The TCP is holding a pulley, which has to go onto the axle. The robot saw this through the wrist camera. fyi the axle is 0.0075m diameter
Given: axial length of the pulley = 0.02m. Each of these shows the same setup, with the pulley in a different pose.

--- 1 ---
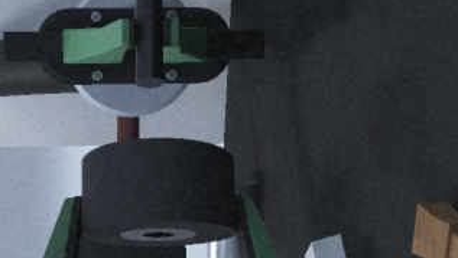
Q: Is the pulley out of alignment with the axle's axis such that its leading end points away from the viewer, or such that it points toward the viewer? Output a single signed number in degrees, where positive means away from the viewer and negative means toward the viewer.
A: 0

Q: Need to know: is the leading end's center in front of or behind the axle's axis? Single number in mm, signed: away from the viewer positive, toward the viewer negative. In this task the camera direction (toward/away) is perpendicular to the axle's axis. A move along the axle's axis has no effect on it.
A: -0.1

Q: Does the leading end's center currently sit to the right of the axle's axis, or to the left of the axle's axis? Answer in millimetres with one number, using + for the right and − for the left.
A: +1.8

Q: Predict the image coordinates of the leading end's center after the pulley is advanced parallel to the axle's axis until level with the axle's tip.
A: [156, 82]

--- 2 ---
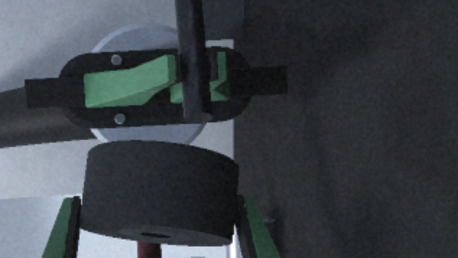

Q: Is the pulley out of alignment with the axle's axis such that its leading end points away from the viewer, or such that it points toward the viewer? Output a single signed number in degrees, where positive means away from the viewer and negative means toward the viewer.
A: -6

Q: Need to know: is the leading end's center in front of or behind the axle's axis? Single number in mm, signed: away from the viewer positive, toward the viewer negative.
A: +1.6

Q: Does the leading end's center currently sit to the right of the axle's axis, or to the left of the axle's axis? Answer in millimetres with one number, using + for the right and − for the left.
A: -9.9

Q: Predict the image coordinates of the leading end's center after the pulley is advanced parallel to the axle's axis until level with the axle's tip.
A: [160, 124]

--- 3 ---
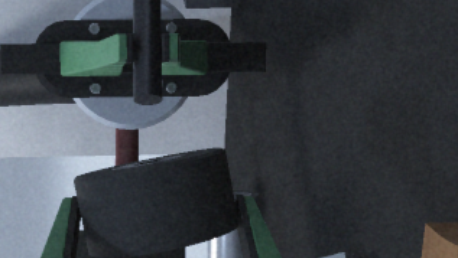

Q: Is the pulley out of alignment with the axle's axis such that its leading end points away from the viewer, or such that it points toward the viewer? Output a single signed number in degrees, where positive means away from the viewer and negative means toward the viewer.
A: -19

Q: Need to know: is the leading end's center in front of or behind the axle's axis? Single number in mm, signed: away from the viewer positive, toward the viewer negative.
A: +1.5

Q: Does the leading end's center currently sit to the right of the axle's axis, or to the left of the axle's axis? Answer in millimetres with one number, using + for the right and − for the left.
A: 0.0

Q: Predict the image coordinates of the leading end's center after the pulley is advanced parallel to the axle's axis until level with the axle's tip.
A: [147, 102]

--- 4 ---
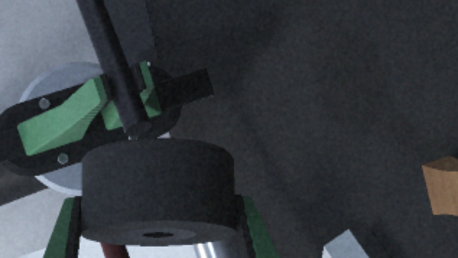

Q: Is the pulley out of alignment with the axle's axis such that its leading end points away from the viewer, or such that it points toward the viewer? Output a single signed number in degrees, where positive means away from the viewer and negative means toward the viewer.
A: -5

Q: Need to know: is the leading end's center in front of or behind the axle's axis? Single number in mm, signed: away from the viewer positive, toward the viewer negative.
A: -0.7

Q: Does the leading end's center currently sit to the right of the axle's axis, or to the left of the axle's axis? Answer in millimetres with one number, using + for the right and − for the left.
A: +1.8

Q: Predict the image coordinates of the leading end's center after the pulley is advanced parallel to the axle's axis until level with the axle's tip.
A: [144, 125]

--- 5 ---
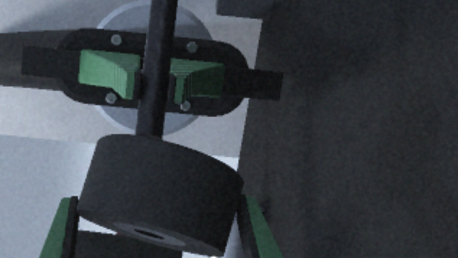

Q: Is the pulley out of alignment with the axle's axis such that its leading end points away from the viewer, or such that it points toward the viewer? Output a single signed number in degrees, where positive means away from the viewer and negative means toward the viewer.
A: -2

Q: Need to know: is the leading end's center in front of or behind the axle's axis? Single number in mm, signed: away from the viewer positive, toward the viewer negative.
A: -3.7

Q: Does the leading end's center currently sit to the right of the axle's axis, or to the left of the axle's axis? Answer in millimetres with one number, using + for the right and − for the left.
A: +6.5

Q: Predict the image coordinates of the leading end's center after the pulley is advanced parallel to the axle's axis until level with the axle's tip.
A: [173, 137]

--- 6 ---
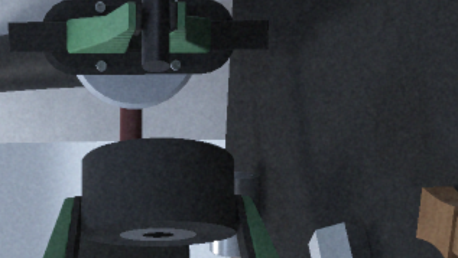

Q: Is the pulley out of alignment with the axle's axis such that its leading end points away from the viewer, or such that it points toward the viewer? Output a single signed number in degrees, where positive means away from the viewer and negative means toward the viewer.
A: 0

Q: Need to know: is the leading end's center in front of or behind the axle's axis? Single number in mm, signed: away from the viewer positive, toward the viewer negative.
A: 0.0

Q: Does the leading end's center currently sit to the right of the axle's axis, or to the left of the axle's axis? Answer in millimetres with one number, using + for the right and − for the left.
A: 0.0

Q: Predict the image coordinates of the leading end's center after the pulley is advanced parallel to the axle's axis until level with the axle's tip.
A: [156, 66]
